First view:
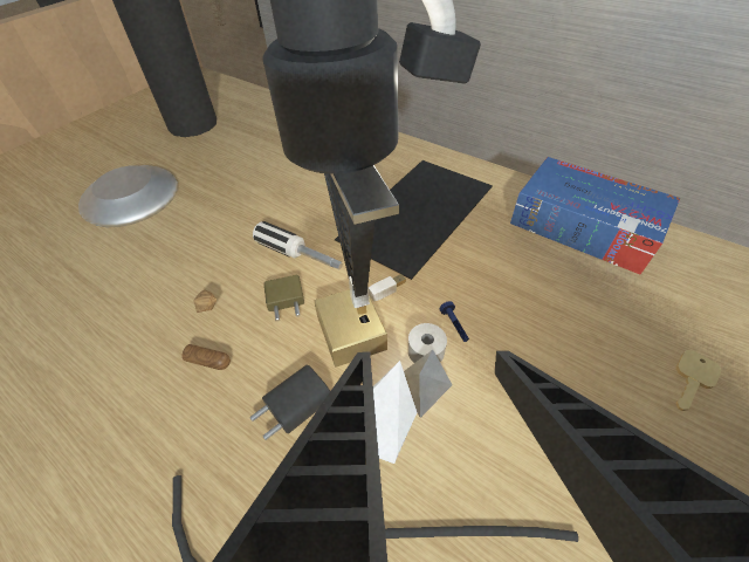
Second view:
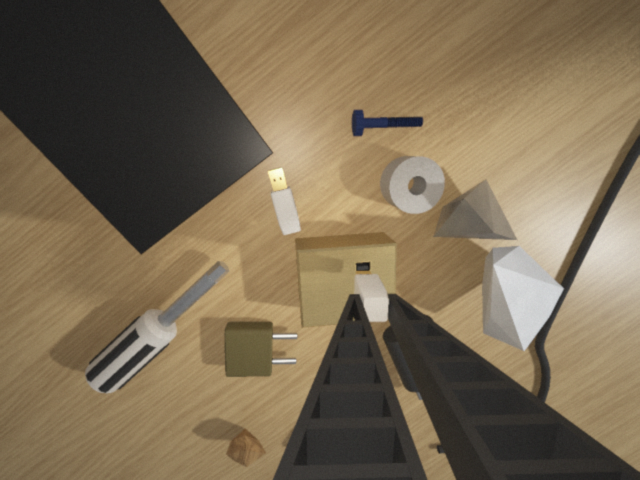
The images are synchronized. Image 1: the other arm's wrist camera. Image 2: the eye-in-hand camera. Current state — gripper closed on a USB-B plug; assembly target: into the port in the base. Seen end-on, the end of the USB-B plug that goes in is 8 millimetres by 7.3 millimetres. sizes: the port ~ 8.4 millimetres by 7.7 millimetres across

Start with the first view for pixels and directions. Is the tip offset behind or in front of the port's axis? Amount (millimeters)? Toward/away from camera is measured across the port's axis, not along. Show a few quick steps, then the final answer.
The first view: tip at (361, 311), port at (364, 319)
The second view: tip at (362, 276), port at (363, 268)
Let g be the gap along the axis, d the offset away from the first view's camera, and s the offset to the right in the first view
s ≈ -1.8 mm
In the first view it looks 7.1 mm out along the axis: 0.58 g + 0.82 d = 7.1
In the second view it looks 3.6 mm out along the axis: 0.41 g - 0.66 d - 0.63 s = 3.6
Solving: g = 9.3 mm, d = 2.1 mm
So: behind, 2.1 mm
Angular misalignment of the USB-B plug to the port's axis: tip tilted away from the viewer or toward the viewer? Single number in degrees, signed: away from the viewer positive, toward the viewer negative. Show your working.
If it were straight, the USB-B plug would be seen about 37° from end-on
It's seen about 41° from end-on
Its rear end leans 41 - 37 = 4° away from the viewer, so its tip points toward the viewer
So: -4
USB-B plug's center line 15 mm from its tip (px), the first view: (360, 299)
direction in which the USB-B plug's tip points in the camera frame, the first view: [0.06, 0.69, 0.72]
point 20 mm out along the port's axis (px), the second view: (371, 282)
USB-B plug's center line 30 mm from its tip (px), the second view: (372, 301)
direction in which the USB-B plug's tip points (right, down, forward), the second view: [-0.03, -0.27, 0.96]
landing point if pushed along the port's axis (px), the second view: (358, 270)
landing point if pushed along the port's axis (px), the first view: (361, 317)
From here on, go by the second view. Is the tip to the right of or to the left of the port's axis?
left
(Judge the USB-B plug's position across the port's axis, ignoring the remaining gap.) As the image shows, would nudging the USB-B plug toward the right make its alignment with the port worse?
No
